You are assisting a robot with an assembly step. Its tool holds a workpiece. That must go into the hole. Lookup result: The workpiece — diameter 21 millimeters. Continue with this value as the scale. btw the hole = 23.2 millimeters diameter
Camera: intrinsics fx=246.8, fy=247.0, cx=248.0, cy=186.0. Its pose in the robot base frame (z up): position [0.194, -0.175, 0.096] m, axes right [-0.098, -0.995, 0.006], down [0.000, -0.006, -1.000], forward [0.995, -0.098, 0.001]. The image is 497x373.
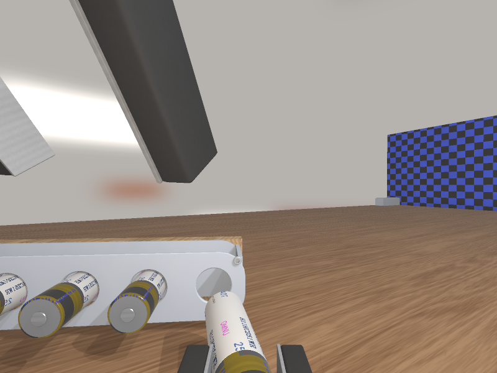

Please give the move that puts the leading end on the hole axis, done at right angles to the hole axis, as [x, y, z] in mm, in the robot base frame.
[0.0, 6.8, 2.1]
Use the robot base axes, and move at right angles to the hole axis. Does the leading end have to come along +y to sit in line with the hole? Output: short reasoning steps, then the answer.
Move right ≈ -6.9 mm, along [0.00, -1.00, -0.05]
Move farther from the camera ≈ -1.7 mm, along [0.00, 0.05, -1.00]
y: -6.9 × -1.0 + -1.7 × 0.05 = 6.8 mm
Answer: Yes
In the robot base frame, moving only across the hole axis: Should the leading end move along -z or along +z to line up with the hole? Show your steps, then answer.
Move right ≈ -6.9 mm, along [0.00, -1.00, -0.05]
Move farther from the camera ≈ -1.7 mm, along [0.00, 0.05, -1.00]
z: -6.9 × -0.05 + -1.7 × -1.0 = 2.0 mm
Answer: +z
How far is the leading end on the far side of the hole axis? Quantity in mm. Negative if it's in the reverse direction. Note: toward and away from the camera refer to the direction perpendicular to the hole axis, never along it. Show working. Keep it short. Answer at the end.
Leading end at (223, 309), hole at (213, 285)
Gap along the axis ≈ 28.7 mm
Pushed straight in, it lands at (223, 288)
Its miss has a component of 2.6 px farther from the camera
Scale that way ≈ 1.5 px/mm
Offset = 2.6 / 1.5 = 1.7 mm
Answer: +1.7
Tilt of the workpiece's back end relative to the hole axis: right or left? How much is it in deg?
7° right
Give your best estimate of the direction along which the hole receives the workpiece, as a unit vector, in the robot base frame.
[1.00, 0.00, 0.00]
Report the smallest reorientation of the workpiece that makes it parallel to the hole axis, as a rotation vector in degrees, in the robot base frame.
[0, 0, -7]
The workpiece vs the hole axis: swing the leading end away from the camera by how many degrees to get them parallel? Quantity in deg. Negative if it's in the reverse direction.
0
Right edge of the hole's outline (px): (231, 286)
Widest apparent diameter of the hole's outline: 36 px
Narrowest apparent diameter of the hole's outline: 34 px
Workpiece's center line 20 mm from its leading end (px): (229, 330)
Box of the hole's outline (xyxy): [196, 268, 230, 303]
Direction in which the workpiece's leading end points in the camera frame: [-0.23, -0.01, 0.97]
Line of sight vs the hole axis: 22°
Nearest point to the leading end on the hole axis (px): (211, 306)
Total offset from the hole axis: 7.1 mm
